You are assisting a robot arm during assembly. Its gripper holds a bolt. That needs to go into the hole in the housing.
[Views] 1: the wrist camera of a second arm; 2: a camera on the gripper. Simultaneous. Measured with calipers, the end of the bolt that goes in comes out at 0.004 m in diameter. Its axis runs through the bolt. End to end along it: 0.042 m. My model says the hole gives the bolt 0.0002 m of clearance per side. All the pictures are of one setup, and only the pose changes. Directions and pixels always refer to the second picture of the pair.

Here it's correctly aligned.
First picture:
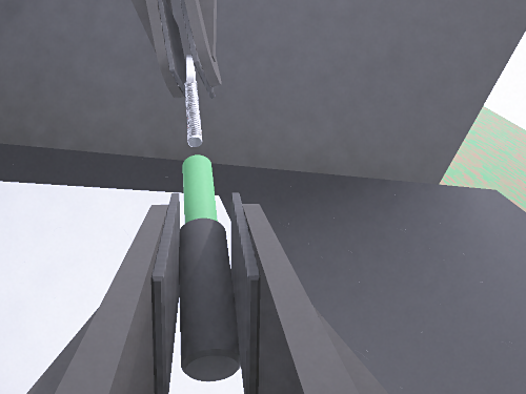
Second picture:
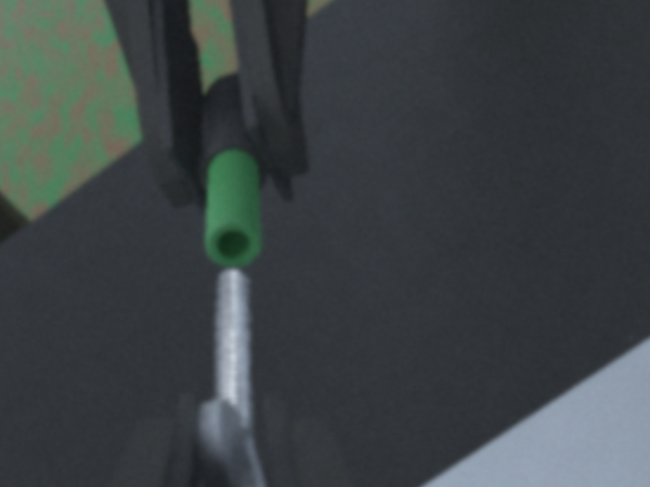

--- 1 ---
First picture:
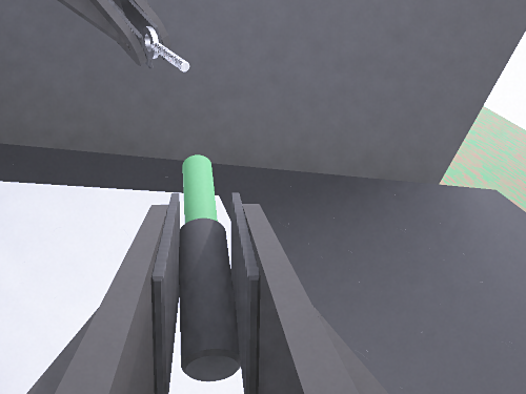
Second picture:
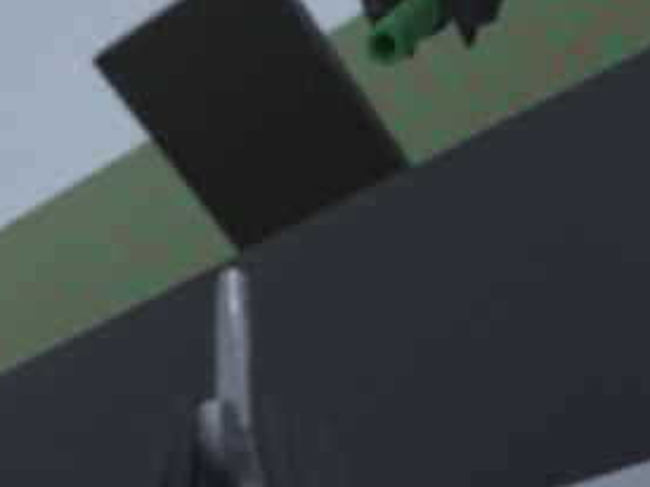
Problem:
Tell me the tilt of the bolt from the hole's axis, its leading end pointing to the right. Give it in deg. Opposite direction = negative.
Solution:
-26

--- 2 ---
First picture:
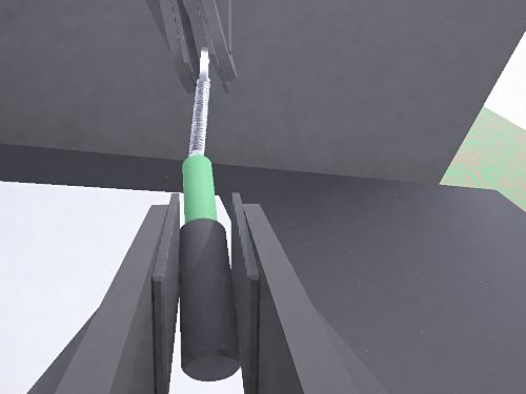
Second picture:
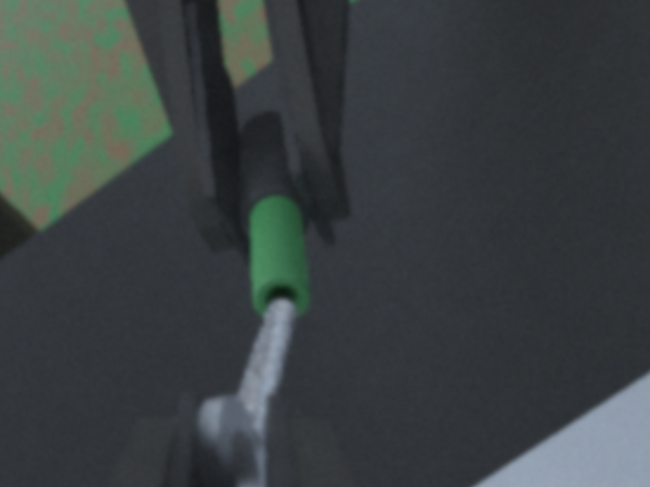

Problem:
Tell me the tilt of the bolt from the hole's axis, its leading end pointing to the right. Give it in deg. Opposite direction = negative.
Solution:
9

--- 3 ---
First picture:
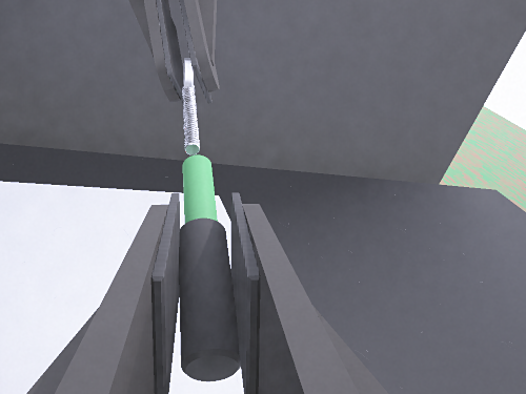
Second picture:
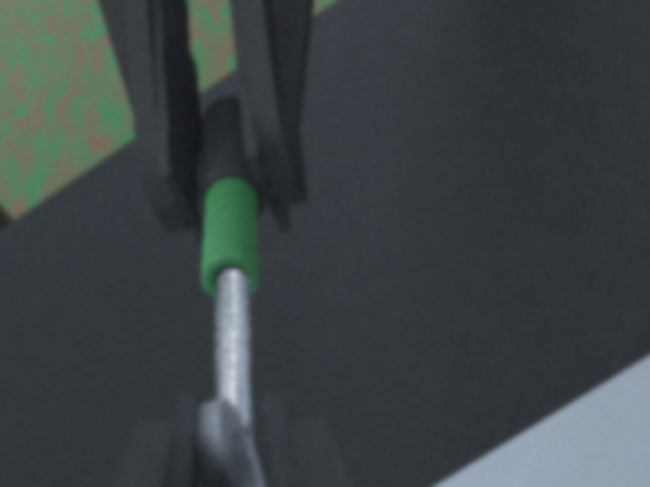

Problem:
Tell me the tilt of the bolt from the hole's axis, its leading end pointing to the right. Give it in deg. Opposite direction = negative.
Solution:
0

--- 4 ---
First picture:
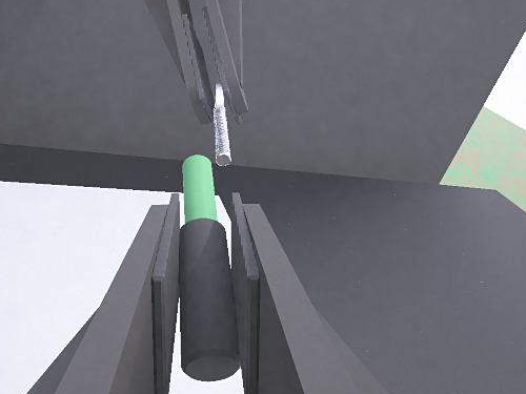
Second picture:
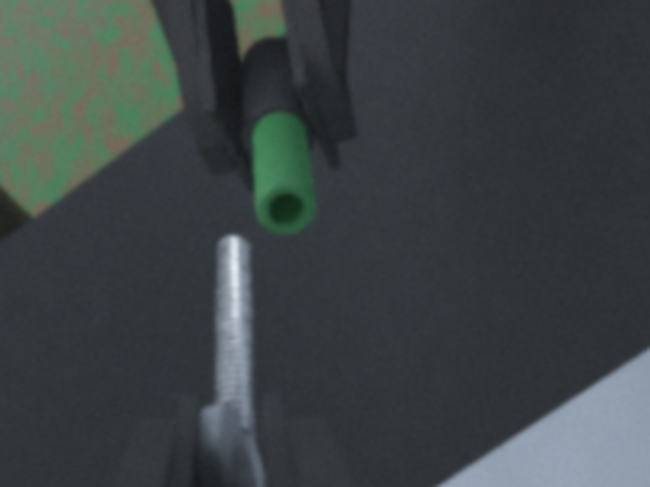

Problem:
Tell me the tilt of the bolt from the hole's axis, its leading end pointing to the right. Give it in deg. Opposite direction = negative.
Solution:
1

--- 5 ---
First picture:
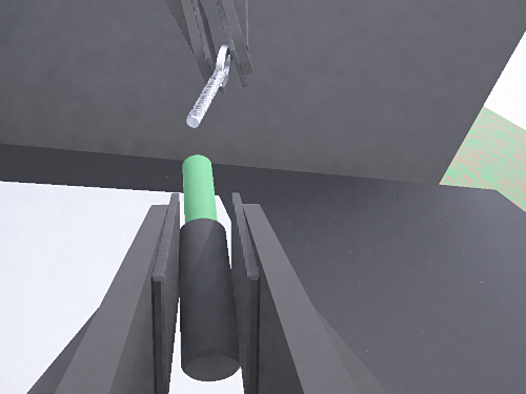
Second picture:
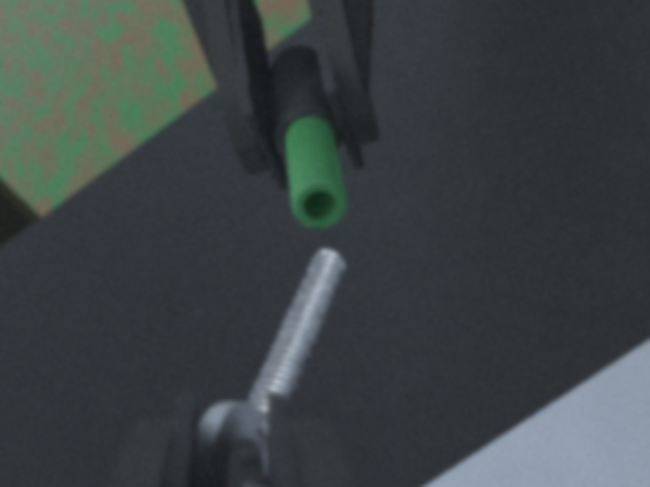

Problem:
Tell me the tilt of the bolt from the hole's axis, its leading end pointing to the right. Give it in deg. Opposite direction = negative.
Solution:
20
